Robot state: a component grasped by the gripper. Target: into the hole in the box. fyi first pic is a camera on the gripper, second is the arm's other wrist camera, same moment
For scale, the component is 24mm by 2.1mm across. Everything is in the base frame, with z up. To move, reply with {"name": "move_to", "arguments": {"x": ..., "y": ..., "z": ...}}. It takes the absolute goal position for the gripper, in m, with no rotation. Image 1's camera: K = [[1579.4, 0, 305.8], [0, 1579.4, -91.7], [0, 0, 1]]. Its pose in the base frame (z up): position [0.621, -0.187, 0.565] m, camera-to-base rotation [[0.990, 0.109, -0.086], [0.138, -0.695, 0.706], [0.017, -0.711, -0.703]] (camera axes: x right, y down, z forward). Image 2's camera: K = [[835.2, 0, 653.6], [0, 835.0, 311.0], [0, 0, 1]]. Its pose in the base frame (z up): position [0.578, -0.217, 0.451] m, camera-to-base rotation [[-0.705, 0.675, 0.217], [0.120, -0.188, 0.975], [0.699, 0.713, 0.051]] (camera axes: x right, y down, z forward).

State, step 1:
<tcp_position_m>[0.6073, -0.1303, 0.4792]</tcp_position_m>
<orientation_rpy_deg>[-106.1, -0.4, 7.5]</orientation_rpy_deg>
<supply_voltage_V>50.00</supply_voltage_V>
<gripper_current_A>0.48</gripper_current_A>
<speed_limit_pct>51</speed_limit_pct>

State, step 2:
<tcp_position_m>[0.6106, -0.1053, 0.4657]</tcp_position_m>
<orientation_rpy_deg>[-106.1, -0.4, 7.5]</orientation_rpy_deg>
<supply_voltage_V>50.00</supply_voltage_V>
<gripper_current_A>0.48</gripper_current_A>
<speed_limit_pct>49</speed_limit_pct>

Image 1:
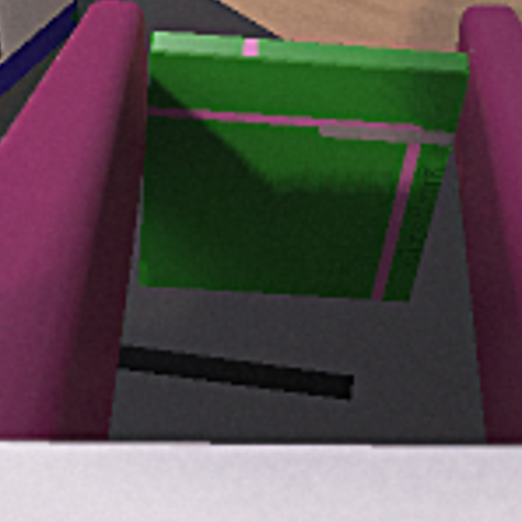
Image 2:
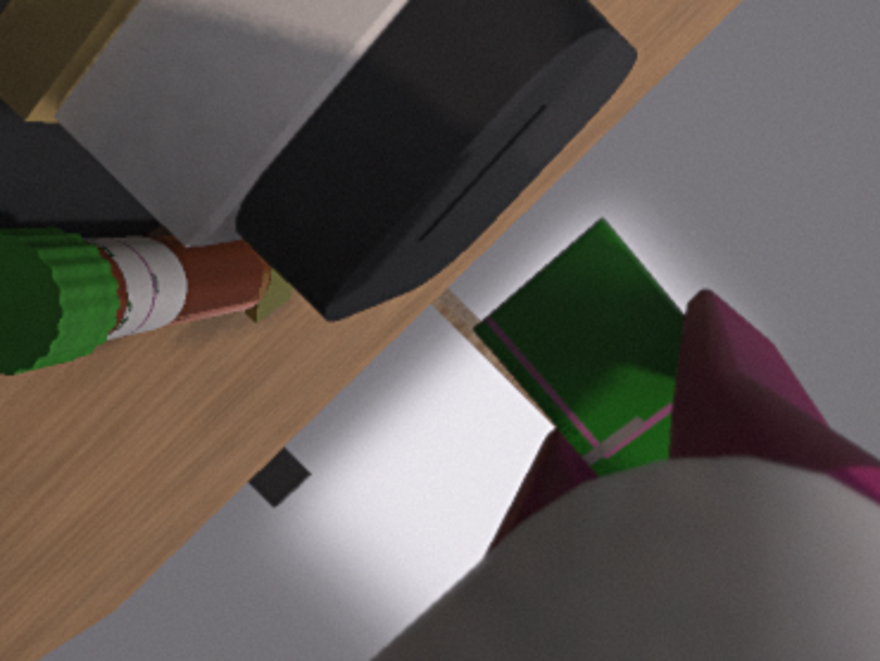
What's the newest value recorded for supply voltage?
50.00 V
